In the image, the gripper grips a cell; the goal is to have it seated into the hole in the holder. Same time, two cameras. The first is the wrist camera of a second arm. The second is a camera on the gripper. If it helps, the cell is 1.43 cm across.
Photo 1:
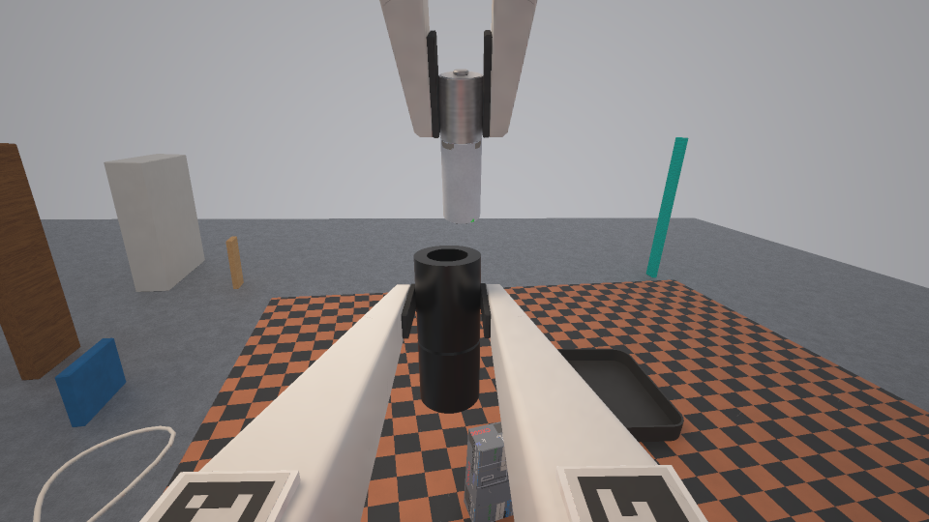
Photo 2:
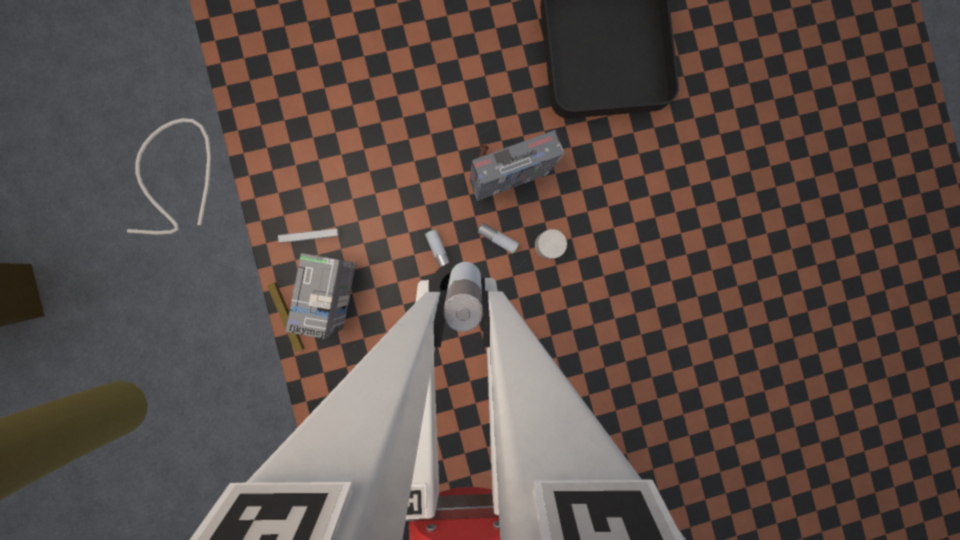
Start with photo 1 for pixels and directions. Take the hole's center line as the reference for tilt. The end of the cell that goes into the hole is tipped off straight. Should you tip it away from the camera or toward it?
toward
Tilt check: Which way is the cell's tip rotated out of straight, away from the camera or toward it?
The tip is rotated 16° away from the camera.
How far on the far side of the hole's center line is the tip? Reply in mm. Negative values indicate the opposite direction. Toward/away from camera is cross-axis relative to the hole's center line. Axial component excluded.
5.2
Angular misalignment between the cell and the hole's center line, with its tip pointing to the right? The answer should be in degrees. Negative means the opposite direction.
0
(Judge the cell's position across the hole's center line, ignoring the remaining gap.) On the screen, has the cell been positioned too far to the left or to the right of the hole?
It has been positioned too far to the right.
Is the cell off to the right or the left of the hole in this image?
The right
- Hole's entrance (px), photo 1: [447, 254]
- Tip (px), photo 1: [461, 215]
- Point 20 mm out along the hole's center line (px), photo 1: [446, 203]
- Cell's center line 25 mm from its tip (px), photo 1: [461, 152]
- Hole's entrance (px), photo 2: [455, 287]
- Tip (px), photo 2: [465, 276]
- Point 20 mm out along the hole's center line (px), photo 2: [453, 288]
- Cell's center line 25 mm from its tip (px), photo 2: [464, 292]
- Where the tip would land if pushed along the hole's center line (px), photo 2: [466, 276]
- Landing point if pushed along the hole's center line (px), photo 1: [461, 250]
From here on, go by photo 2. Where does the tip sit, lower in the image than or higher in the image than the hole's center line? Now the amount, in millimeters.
5.5 mm higher
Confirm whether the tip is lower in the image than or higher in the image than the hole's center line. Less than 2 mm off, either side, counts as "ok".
Higher
